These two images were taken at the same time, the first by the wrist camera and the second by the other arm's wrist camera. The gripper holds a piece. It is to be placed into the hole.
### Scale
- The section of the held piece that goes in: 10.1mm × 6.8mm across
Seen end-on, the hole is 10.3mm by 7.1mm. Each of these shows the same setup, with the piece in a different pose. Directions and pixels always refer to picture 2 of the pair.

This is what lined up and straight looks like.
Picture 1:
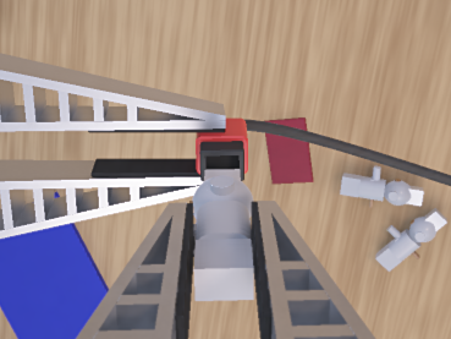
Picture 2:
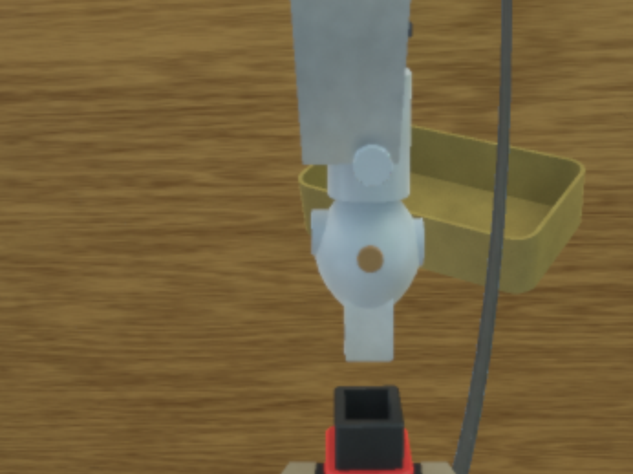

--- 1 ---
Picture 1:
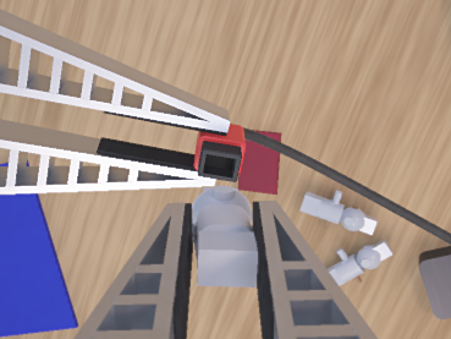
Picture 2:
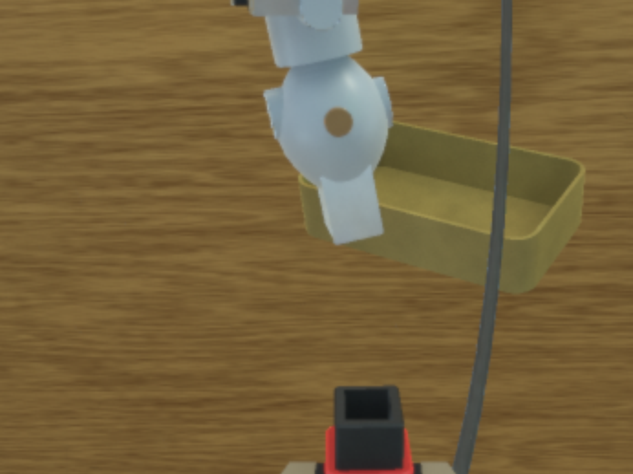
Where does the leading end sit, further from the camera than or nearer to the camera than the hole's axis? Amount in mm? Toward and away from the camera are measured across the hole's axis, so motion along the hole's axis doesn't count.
nearer, 0.5 mm
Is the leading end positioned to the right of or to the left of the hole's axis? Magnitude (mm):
left, 2.0 mm
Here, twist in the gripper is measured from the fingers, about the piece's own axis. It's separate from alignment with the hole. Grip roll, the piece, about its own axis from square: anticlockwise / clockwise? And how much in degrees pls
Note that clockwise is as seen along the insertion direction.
clockwise, 4.0°
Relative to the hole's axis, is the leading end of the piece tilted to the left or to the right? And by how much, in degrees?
right, 10.9°
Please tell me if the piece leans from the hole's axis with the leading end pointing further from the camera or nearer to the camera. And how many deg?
further, 0.6°

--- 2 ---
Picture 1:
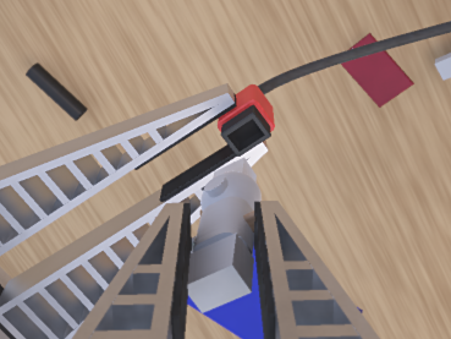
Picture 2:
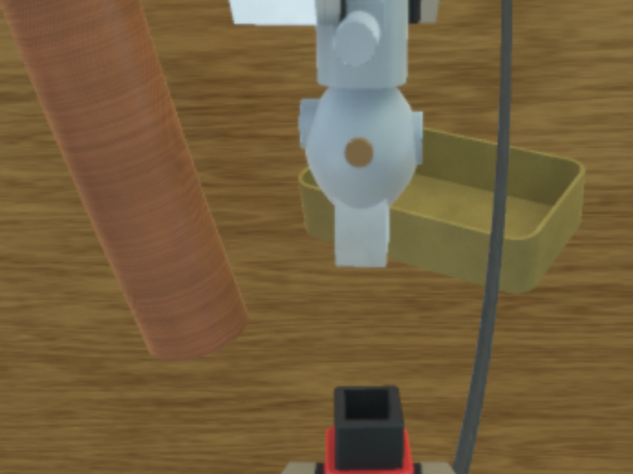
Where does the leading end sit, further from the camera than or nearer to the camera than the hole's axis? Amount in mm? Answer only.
nearer, 3.0 mm
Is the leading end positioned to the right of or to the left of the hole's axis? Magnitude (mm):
left, 0.7 mm
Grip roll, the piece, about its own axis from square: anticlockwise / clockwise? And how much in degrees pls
anticlockwise, 30.3°
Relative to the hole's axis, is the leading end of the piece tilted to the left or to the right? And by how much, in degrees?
0.0°
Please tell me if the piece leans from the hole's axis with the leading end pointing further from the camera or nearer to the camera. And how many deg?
further, 4.0°
